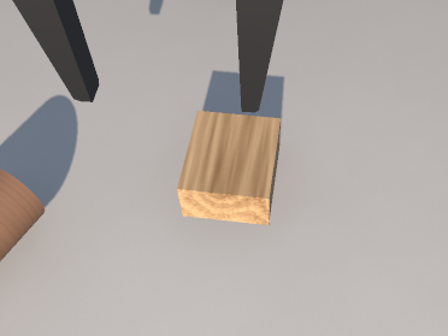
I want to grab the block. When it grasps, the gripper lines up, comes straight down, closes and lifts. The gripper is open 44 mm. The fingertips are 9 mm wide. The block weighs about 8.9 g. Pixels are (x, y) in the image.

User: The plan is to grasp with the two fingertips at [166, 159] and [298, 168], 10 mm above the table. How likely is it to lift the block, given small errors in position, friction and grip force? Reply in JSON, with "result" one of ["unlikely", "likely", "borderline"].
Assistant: {"result": "likely"}
